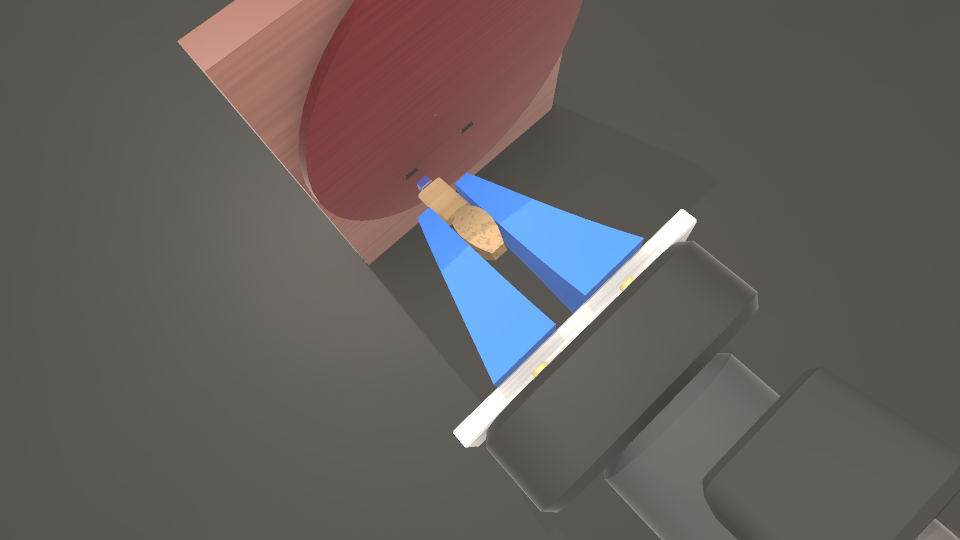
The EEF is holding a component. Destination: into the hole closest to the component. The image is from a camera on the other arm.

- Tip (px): (422, 181)
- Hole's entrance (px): (411, 173)
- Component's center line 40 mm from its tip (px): (492, 245)
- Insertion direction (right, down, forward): [-0.68, -0.70, 0.21]
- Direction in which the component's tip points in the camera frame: [-0.61, -0.59, 0.53]
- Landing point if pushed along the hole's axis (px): (417, 176)
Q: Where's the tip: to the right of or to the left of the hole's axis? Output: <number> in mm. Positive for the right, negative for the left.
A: 1
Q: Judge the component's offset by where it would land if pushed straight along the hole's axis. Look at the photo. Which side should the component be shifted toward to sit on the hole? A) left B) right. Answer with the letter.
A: A
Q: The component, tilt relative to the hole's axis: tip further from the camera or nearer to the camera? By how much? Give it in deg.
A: Further, 19.4°
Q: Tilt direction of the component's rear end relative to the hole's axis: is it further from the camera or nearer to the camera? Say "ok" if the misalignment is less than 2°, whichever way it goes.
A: Nearer
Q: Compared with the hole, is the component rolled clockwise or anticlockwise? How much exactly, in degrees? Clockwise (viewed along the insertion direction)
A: Unclear from this view: probably between 11.0° clockwise and 20.0° anticlockwise. I'd look again from closer, or from another side.
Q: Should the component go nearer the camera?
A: Yes
